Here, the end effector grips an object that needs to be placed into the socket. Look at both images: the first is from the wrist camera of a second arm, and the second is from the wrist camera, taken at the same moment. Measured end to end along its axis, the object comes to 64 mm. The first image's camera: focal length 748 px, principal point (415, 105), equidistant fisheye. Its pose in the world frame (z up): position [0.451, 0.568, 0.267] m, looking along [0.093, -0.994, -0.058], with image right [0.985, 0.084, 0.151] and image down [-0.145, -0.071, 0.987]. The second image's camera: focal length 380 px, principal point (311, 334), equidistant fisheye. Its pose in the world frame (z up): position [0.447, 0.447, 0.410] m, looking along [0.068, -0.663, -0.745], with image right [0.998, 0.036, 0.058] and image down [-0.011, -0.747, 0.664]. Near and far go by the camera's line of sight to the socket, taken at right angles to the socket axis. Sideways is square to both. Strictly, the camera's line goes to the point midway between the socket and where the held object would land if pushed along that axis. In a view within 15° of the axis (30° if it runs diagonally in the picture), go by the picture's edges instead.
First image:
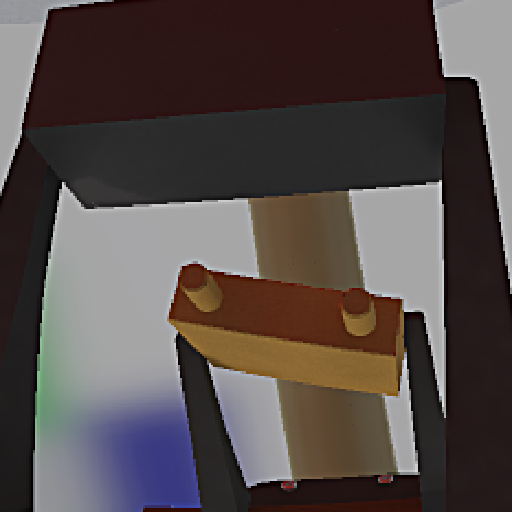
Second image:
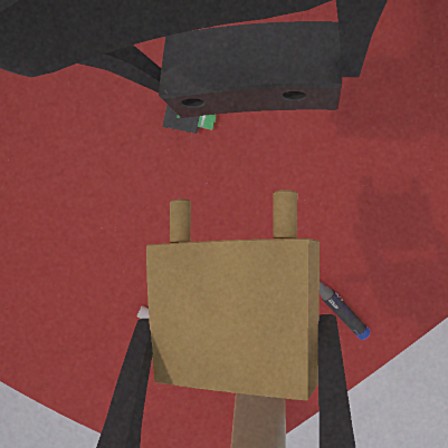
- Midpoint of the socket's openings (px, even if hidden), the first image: (240, 157)
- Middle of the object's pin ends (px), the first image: (272, 289)
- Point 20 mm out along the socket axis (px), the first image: (260, 205)
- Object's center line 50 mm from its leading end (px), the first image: (302, 348)
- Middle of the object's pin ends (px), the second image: (229, 195)
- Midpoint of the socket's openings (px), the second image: (242, 98)
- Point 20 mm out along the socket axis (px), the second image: (240, 148)
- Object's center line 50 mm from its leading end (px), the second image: (231, 346)
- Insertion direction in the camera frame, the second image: [0.00, -0.98, -0.21]
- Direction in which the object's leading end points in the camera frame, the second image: [0.01, -0.98, -0.21]
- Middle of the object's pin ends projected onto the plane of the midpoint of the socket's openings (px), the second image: (233, 86)
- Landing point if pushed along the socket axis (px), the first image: (233, 215)

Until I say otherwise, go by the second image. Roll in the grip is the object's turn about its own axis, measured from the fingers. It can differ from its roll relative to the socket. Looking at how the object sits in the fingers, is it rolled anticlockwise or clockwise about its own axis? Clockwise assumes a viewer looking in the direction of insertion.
Anticlockwise

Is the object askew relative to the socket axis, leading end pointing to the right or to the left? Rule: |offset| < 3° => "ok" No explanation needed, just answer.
ok

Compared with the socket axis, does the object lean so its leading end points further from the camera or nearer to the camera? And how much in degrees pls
0°

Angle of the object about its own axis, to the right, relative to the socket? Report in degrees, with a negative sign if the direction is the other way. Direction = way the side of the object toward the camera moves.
-13

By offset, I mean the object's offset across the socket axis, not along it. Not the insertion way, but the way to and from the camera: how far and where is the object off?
11.2 mm too close to the camera

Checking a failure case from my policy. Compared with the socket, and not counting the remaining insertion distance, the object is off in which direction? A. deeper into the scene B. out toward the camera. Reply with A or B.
B

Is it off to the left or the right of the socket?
left

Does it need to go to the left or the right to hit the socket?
right

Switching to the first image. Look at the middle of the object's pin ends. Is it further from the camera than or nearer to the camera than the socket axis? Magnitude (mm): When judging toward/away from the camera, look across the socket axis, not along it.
Nearer, 10.4 mm

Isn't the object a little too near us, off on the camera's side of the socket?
Yes
